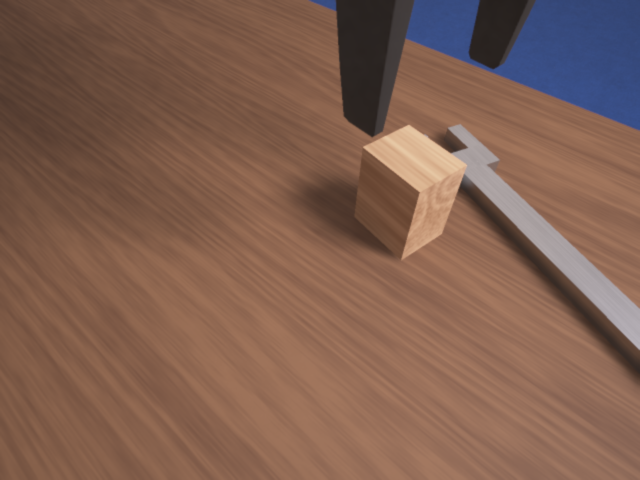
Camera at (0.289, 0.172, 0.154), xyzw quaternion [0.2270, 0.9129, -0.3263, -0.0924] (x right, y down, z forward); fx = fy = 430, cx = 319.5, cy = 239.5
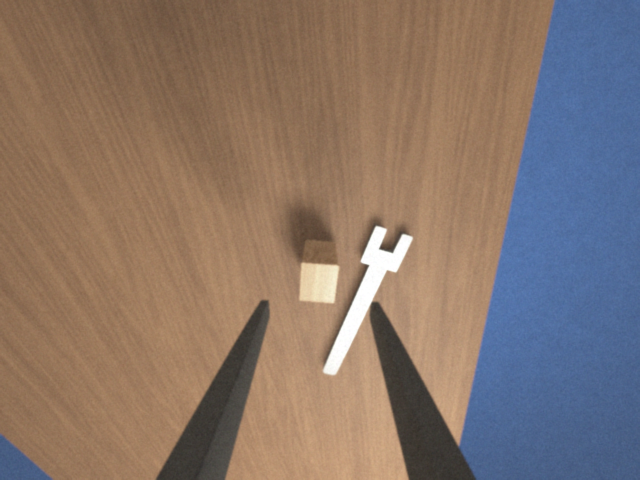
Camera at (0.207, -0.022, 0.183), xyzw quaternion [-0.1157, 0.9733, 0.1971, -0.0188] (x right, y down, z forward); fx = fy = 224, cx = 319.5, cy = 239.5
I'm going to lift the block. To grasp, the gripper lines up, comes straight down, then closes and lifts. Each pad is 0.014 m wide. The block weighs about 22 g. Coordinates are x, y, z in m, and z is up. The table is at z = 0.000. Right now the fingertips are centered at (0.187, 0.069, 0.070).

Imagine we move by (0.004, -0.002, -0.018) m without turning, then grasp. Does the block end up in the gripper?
No

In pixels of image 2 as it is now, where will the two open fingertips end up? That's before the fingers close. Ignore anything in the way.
(270, 286) and (360, 288)

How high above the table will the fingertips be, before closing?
0.052 m
